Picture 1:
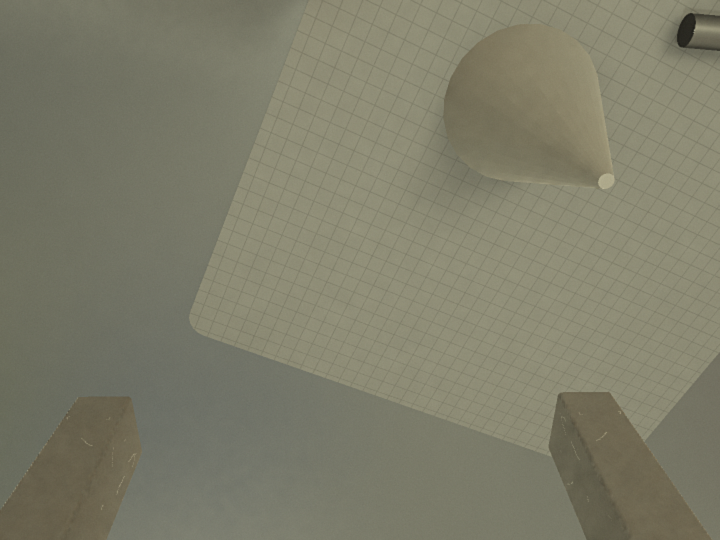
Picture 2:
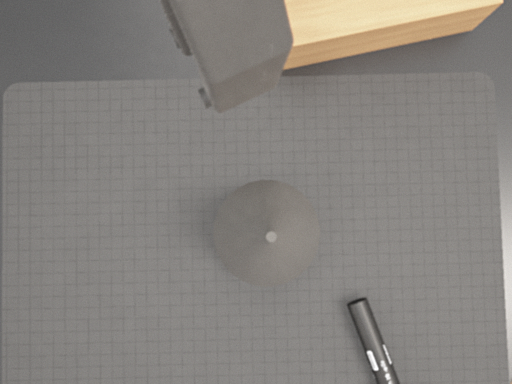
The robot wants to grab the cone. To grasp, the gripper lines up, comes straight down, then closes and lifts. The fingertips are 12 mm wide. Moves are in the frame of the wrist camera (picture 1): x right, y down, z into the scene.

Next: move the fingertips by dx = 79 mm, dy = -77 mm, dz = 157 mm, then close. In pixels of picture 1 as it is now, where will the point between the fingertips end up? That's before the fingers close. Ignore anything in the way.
(547, 140)

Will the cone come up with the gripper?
Yes
